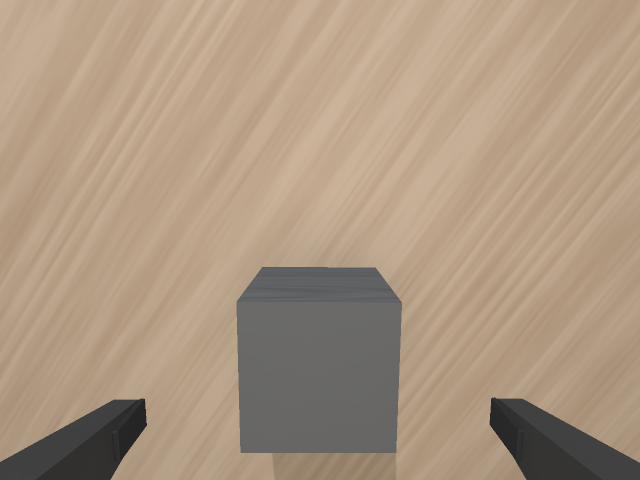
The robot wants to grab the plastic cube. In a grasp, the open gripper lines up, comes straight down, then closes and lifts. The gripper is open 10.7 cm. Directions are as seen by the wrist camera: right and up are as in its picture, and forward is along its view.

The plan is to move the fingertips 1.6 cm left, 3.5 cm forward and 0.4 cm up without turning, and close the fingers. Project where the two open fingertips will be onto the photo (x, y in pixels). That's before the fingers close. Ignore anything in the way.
(148, 359) and (408, 359)

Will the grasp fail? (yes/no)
no
